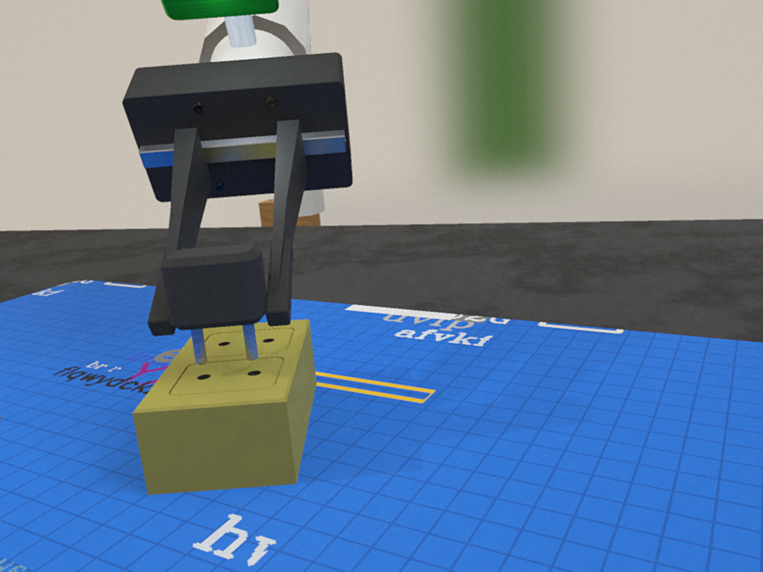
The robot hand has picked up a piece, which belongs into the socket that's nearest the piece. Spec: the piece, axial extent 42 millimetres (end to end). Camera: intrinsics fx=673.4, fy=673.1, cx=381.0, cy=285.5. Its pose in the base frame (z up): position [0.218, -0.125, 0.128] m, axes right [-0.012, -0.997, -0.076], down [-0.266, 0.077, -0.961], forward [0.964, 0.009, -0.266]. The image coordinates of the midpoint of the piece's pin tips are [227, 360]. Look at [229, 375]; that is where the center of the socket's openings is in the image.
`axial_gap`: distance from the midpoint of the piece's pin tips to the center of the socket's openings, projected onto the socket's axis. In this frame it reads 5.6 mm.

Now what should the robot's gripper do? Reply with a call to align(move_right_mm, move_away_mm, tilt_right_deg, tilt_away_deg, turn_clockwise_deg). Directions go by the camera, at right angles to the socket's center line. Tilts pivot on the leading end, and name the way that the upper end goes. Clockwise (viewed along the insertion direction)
align(-0.1, -0.2, 0, 0, 1)

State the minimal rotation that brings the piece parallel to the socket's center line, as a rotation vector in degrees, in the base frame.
[0, 0, 0]

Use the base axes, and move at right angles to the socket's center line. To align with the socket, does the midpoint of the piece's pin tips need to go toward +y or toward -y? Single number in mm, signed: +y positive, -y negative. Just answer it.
0.1

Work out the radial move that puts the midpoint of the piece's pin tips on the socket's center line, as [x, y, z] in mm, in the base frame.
[-0.2, 0.1, 0.0]

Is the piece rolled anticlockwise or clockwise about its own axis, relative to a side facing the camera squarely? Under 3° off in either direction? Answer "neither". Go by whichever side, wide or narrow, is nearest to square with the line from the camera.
Clockwise

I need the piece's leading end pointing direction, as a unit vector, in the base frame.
[-0.01, 0.00, -1.00]
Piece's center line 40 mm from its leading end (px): [212, 256]
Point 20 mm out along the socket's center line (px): [221, 324]
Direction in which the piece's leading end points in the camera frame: [0.08, 0.96, 0.26]
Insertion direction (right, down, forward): [0.08, 0.96, 0.27]
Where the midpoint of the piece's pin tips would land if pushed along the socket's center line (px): [229, 374]
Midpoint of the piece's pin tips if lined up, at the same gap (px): [227, 361]
